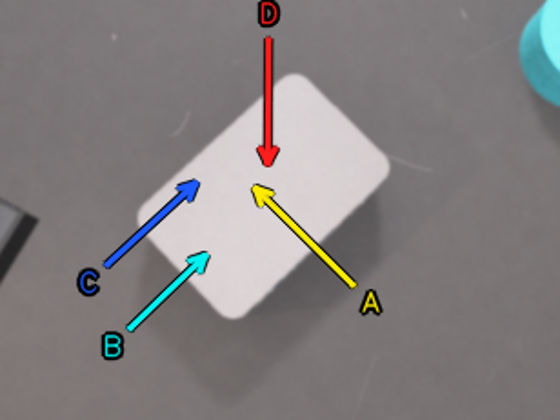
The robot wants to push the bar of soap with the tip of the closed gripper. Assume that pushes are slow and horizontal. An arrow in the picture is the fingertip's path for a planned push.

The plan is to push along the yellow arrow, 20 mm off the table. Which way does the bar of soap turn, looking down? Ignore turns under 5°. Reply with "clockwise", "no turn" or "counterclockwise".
no turn
